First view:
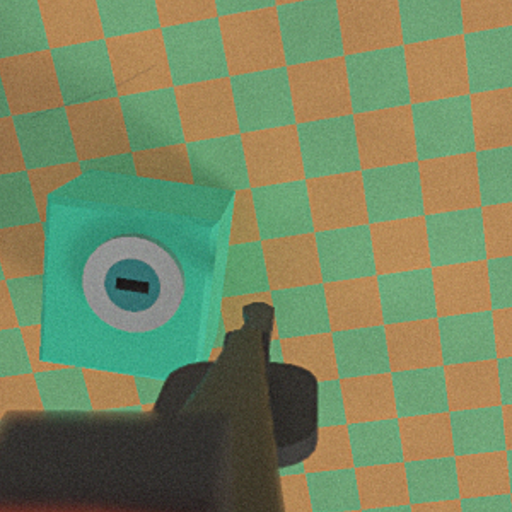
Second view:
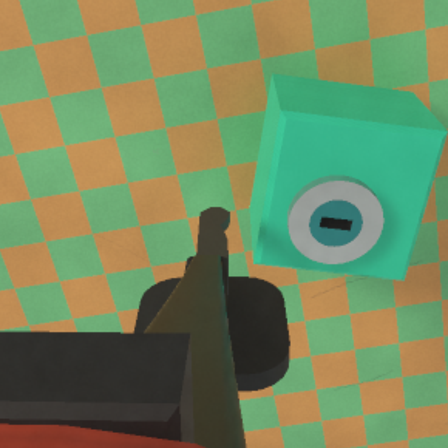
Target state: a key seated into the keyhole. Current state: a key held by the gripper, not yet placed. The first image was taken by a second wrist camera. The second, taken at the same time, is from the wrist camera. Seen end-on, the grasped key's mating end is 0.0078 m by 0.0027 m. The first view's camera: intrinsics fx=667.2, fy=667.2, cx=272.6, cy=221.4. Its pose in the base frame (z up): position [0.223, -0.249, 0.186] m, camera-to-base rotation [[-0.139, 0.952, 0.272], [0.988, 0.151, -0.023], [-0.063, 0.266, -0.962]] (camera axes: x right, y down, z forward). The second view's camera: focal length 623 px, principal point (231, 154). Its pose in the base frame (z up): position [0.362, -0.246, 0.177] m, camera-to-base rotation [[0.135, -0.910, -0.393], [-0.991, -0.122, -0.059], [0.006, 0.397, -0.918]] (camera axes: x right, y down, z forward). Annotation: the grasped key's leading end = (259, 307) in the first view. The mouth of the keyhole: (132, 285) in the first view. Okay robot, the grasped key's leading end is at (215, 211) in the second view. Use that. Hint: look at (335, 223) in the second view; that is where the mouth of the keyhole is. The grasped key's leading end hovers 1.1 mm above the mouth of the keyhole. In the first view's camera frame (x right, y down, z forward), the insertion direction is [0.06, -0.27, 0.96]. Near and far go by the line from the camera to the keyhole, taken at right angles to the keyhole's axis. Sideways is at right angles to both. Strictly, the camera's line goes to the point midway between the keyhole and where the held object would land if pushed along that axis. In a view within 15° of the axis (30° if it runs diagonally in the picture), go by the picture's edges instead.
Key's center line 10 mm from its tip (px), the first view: (255, 324)
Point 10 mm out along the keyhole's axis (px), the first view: (120, 301)
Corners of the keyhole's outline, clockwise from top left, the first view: (116, 276), (149, 282), (148, 294), (115, 289)
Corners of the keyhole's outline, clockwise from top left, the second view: (321, 216), (352, 220), (350, 230), (319, 227)
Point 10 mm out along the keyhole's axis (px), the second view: (342, 244)
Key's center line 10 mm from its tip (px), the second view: (215, 231)
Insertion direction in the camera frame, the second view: [-0.01, -0.40, 0.92]
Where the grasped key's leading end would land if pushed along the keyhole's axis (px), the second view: (216, 209)
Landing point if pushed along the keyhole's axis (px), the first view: (259, 305)
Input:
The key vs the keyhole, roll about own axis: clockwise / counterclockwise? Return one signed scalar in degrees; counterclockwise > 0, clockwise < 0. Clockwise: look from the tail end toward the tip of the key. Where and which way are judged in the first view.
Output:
8.2
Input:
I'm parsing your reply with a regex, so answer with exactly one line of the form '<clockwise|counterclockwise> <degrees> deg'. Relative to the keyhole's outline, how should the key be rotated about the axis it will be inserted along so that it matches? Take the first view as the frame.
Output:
clockwise 8.2 deg
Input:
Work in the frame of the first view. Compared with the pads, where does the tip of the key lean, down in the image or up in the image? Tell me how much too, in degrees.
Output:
4.0° down
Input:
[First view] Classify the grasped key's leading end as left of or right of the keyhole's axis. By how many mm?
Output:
29.7 mm right
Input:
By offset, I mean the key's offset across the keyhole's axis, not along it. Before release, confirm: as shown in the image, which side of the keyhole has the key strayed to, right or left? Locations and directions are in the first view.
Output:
Right
